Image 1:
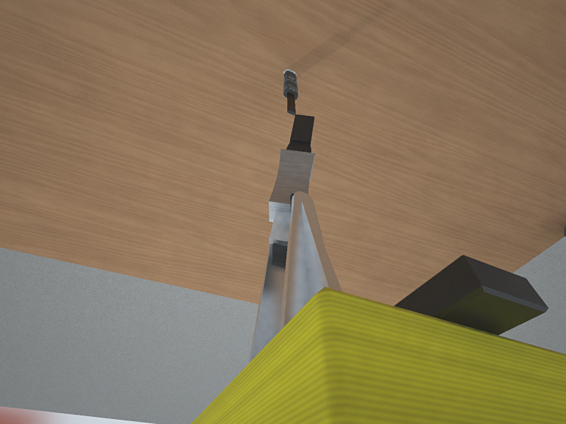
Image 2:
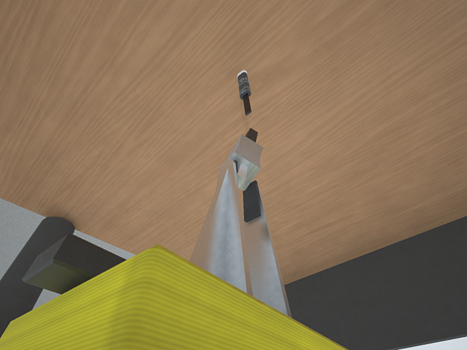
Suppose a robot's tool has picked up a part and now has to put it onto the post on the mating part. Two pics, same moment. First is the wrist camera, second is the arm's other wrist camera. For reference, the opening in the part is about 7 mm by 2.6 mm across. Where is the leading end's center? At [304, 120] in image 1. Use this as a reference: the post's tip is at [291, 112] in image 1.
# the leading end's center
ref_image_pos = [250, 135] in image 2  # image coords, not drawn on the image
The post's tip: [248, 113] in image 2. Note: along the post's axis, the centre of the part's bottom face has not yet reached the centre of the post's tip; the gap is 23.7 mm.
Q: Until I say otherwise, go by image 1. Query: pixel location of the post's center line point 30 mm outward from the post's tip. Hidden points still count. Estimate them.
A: [292, 131]
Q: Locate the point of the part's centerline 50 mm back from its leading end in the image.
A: [293, 181]
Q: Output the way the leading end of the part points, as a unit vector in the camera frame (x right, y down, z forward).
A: [0.16, -0.82, 0.55]
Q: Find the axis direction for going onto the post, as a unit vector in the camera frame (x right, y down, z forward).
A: [0.01, -0.64, 0.77]
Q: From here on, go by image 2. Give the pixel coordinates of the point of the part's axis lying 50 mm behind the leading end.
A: [243, 158]
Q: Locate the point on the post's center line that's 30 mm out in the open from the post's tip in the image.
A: [251, 130]
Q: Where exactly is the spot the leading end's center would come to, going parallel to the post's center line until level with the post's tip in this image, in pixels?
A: [248, 121]
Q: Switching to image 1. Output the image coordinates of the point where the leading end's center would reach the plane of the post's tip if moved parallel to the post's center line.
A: [302, 106]
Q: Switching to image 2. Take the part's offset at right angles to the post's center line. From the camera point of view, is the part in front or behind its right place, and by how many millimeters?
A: Behind, 8.7 mm
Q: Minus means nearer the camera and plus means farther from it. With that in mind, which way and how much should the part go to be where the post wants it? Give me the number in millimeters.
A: -8.7 mm
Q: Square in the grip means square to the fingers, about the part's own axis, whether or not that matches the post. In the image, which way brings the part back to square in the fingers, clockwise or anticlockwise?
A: clockwise
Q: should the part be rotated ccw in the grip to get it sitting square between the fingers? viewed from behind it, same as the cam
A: no
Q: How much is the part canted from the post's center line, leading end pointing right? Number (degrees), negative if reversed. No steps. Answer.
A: 8
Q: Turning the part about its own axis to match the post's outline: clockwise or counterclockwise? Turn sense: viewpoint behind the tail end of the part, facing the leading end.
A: Clockwise
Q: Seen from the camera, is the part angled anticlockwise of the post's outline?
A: Yes
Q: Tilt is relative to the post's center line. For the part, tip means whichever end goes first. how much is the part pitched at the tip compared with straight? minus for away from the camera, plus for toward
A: -17°
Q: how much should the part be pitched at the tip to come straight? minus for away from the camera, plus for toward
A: +17°
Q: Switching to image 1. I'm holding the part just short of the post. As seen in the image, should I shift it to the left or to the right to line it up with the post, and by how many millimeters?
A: To the left, 8.1 mm
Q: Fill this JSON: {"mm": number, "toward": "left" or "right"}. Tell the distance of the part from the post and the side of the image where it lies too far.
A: {"mm": 8.1, "toward": "right"}
